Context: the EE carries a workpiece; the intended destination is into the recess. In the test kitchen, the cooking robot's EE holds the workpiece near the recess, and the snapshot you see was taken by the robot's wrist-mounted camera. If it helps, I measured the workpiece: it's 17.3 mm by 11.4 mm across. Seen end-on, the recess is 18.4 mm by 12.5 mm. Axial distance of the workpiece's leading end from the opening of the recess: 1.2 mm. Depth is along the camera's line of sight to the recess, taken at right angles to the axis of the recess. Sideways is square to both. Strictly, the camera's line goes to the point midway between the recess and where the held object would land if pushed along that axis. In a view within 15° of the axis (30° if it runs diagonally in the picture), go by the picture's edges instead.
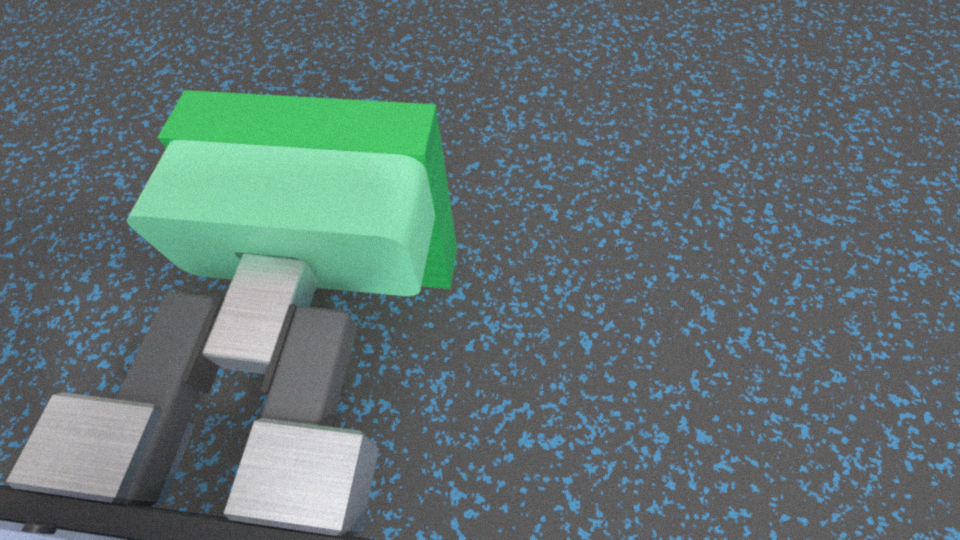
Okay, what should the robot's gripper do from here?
Move the workpiece 1.8 mm to the left and 4.1 mm further from the camera. Then slide it straight in.
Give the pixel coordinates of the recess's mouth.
(274, 266)
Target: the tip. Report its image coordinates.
(282, 266)
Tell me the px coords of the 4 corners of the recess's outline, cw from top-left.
(232, 251), (298, 257), (314, 279), (253, 274)
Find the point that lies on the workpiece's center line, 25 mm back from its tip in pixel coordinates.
(249, 354)
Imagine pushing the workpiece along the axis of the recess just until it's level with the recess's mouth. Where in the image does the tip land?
(283, 262)
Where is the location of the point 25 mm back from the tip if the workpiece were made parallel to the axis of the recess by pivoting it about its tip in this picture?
(250, 354)
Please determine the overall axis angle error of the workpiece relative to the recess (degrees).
1°
